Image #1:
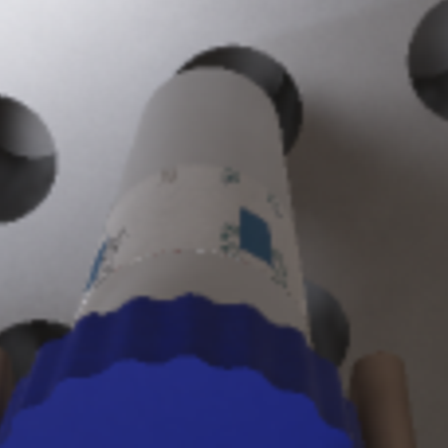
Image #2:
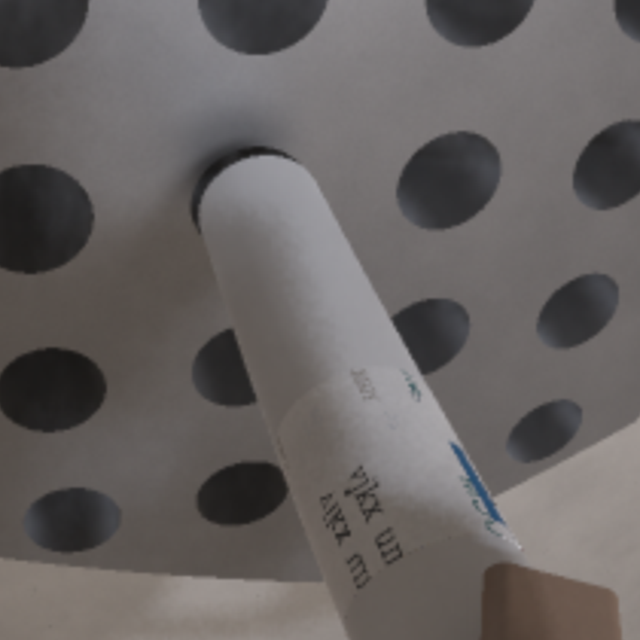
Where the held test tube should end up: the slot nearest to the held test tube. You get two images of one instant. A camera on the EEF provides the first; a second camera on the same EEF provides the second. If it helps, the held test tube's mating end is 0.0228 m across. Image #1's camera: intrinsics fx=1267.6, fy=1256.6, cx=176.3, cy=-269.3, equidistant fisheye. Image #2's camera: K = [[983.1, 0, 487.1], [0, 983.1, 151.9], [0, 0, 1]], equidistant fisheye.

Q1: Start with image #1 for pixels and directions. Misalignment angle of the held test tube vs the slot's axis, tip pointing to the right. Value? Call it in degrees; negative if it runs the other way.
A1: +1
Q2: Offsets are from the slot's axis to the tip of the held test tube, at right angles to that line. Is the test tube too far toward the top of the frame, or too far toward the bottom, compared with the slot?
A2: Too far toward the bottom
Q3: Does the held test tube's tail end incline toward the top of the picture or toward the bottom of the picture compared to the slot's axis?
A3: down
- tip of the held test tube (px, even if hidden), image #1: (209, 134)
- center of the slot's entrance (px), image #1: (232, 113)
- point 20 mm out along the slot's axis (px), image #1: (234, 138)
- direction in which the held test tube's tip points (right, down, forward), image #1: [0.04, 0.07, 1.00]
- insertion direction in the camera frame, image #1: [0.03, 0.11, 0.99]
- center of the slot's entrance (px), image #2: (250, 200)
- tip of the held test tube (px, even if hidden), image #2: (259, 208)
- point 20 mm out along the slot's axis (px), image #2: (278, 260)
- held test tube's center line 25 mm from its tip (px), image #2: (292, 287)
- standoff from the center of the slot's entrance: 8.9 mm
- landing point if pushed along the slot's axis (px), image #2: (247, 183)
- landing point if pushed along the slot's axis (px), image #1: (209, 123)
